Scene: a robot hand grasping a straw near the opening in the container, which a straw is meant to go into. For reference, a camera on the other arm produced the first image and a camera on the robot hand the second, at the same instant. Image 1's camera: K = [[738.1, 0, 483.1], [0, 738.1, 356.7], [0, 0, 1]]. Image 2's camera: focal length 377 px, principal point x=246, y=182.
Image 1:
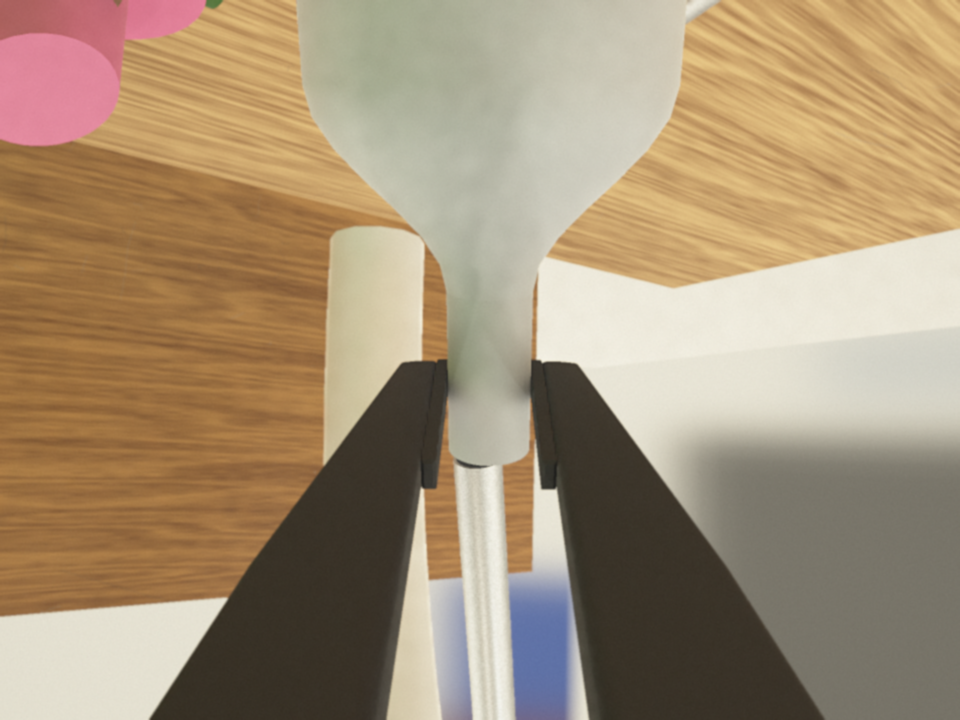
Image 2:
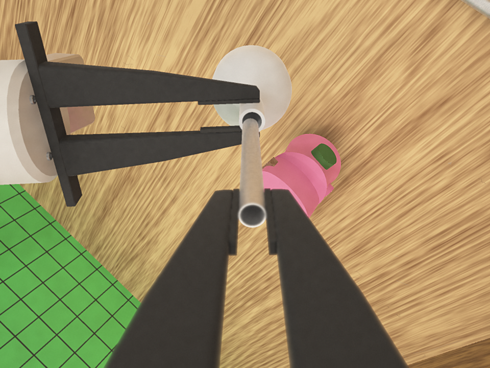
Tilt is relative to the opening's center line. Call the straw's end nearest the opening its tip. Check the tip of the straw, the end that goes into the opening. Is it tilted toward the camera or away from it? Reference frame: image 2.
Away from it
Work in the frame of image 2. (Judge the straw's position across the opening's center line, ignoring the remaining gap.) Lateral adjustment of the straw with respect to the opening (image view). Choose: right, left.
Right
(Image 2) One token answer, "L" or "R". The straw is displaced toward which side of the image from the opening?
L
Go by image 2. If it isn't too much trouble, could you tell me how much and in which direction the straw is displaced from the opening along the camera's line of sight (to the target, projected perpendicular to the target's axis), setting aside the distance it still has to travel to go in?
2.2 mm away from the camera
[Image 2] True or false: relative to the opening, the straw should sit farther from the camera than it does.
False
